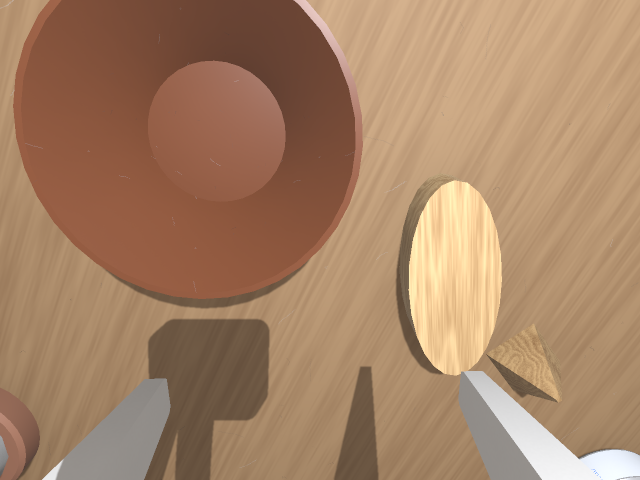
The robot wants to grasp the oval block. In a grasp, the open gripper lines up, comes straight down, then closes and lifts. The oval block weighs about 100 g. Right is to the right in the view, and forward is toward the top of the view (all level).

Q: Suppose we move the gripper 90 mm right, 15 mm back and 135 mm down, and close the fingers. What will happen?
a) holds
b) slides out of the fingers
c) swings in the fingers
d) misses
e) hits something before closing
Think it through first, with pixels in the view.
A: Open fingertips: (374, 278) and (523, 275)
Their height above the table: 16 mm
Way in: clear.
The fingers overlap it by 12 mm from their tips.
Width at the pads: 59 mm
Once gripped, the pads press on it head-on.
Weight: about 100 g
Center of mass: (448, 276), 1 mm horizontally from the middle of where it's gripped
The pads can hold that.
Answer: a

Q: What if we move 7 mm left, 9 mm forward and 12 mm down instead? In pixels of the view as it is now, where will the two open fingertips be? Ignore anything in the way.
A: (155, 349) and (430, 343)

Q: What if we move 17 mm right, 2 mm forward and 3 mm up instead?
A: (215, 392) and (513, 385)
